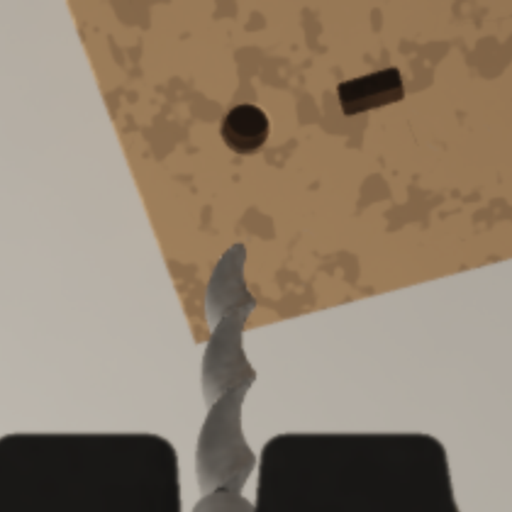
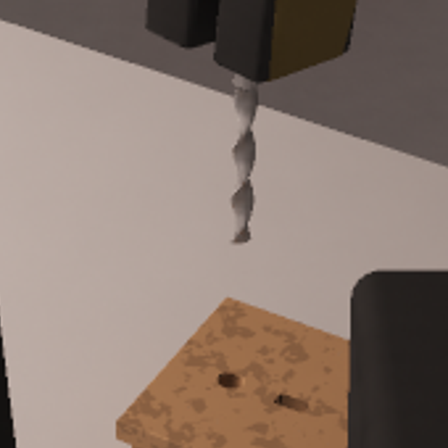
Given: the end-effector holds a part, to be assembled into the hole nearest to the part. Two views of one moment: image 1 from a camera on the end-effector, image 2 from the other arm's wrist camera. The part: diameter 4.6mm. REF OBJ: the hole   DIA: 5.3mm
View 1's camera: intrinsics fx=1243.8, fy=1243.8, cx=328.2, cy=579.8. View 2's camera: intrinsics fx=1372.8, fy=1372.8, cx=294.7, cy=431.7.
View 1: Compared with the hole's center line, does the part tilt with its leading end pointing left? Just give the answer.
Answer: Yes
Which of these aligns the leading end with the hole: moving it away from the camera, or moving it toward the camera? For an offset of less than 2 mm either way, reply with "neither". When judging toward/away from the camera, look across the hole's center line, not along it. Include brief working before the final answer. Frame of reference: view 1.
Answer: View 1: leading end at (232, 263), hole at (246, 128)
View 2: leading end at (240, 240), hole at (230, 380)
Let g be the gap along the axis, d the offset away from view 1's camera, and s the offset to the right in view 1
s ≈ 0.2 mm
In view 1 it looks 11.7 mm out along the axis: 0.29 g + 0.96 d = 11.7
In view 2 it looks 28.1 mm out along the axis: 0.77 g - 0.43 d - 0.47 s = 28.1
Solving: g = 37.2 mm, d = 1.0 mm
Answer: neither
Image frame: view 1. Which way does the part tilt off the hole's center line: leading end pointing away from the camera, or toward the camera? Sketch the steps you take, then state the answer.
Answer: If it were straight, the part would be seen about 22° from end-on
It's seen about 28° from end-on
Its tail end leans 28 - 22 = 6° away from the camera, so its leading end points toward the camera
Answer: Toward
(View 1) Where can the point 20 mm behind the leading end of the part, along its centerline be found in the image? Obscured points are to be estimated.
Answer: (228, 385)
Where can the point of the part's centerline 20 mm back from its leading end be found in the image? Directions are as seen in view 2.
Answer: (243, 157)
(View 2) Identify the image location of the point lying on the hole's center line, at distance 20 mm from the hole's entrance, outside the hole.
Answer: (238, 306)
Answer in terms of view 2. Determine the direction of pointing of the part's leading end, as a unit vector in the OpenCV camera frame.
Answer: [-0.06, 0.68, 0.73]
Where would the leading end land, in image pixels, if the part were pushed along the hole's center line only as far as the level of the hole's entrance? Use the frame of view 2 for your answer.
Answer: (227, 382)
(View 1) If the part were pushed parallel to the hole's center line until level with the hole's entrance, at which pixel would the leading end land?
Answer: (247, 138)
